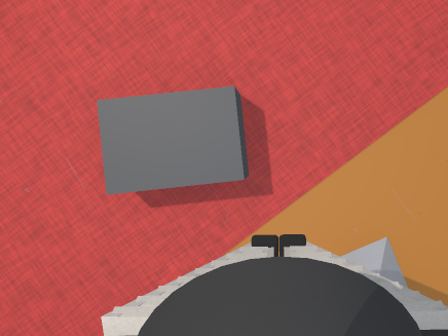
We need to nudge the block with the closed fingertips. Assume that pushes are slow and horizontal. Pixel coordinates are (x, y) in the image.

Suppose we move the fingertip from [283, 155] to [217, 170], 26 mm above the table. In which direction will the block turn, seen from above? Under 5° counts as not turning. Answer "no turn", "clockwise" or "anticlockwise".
clockwise
